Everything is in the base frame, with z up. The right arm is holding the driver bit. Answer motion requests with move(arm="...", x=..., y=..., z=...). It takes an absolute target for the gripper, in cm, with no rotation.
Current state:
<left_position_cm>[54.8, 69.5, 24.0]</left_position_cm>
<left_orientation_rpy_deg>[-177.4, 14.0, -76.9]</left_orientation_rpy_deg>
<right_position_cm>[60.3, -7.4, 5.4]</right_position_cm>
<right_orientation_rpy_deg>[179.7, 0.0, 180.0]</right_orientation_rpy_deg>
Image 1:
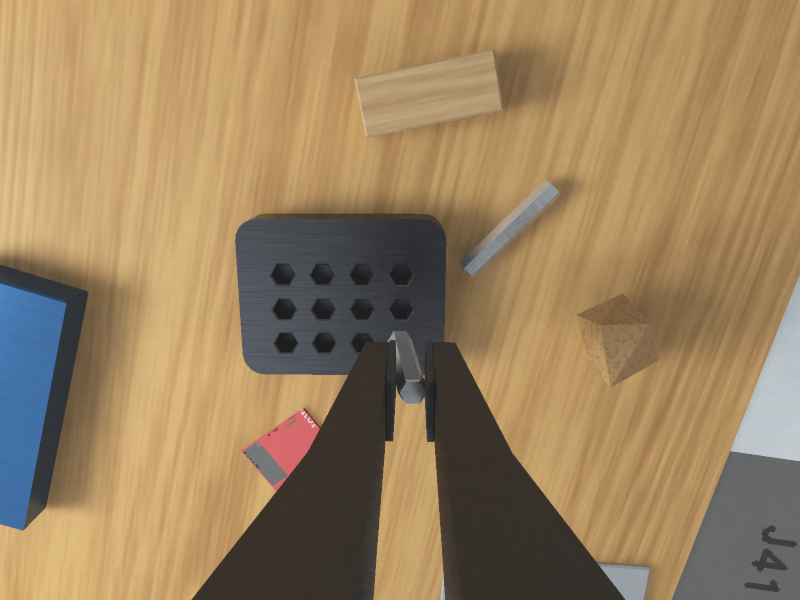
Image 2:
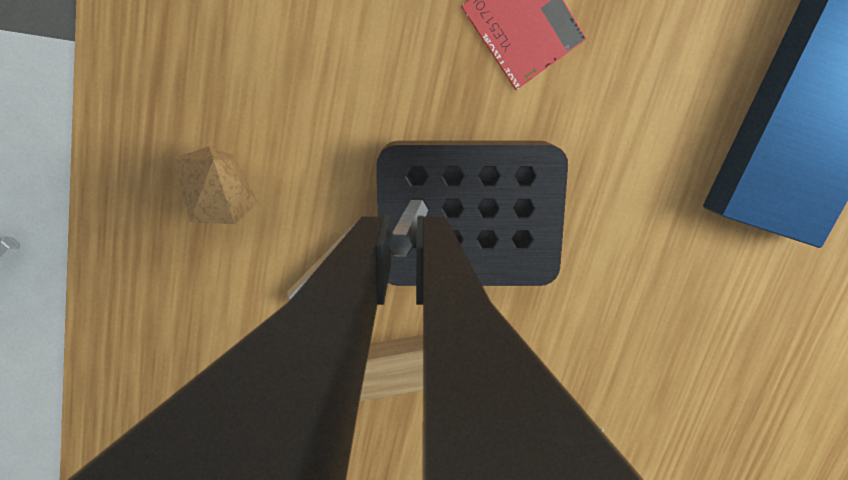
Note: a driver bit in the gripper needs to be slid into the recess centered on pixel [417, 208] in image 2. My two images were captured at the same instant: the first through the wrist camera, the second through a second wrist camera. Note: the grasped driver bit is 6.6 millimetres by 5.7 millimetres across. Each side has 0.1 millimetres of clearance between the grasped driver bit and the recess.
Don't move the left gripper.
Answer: move(arm="left", x=54.8, y=69.5, z=24.0)
